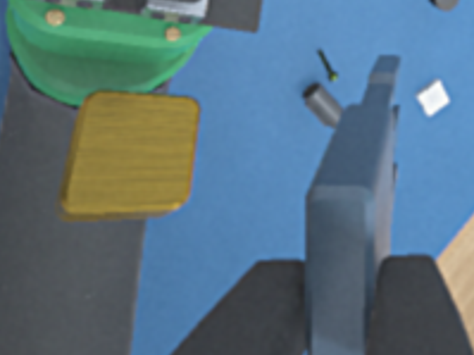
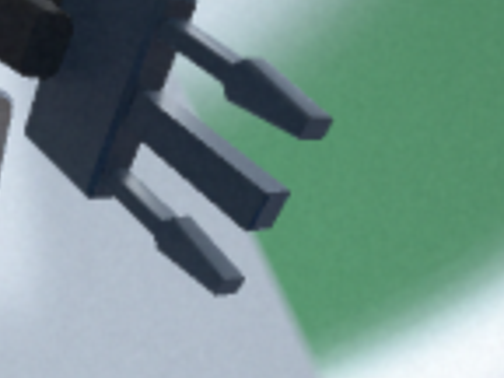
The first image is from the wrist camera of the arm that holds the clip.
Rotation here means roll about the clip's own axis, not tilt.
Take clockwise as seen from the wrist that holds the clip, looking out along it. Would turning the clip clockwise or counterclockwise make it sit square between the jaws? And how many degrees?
counterclockwise, 4°
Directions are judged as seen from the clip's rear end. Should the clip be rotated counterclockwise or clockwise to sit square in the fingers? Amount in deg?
counterclockwise, 4°
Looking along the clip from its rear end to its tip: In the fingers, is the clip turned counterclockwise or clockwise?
clockwise
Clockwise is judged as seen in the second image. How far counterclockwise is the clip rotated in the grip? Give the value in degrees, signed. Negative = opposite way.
4
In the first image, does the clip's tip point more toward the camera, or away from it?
away
